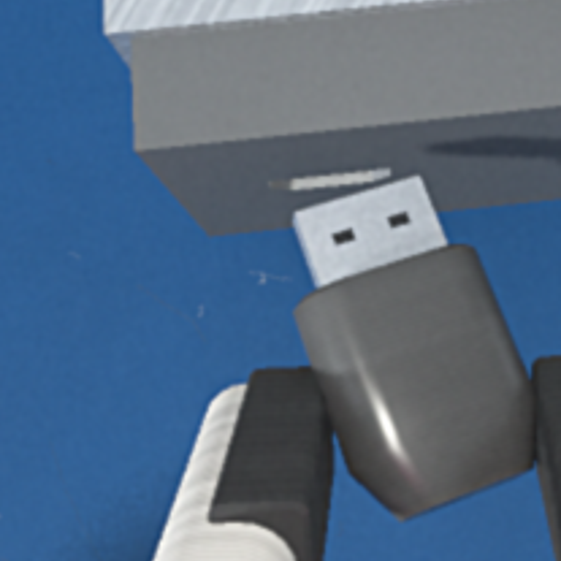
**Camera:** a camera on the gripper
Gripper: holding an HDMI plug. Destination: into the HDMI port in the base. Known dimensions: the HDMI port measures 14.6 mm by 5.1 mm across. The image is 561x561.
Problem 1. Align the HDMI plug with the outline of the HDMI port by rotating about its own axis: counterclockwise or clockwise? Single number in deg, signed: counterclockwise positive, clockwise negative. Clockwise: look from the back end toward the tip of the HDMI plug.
13

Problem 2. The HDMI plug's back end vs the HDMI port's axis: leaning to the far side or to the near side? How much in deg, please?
Near side, 5 degrees

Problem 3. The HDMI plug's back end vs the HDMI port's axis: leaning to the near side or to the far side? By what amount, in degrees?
Near side, 5 degrees

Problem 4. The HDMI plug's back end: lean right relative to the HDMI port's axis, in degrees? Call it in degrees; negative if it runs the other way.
15

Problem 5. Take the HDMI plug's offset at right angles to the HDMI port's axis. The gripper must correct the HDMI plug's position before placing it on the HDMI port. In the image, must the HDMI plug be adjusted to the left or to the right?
To the left

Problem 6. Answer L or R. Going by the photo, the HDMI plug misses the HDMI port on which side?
R

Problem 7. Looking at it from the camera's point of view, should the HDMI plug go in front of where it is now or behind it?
behind

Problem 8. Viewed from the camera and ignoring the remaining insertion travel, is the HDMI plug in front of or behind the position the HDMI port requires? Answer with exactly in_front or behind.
in_front

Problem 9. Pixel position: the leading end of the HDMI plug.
(354, 199)

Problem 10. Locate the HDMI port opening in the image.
(330, 180)

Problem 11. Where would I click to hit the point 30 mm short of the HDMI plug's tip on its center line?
(459, 473)

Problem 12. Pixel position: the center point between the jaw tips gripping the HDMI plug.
(432, 414)

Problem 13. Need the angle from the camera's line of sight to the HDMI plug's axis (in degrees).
72 degrees

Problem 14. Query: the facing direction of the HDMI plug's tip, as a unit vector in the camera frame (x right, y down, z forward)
[-0.36, -0.86, 0.36]

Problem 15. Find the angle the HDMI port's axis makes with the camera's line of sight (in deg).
75 degrees

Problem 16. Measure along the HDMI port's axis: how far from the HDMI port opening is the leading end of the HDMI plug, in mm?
6.8 mm

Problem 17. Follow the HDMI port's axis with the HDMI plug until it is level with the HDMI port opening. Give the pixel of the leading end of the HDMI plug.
(349, 138)
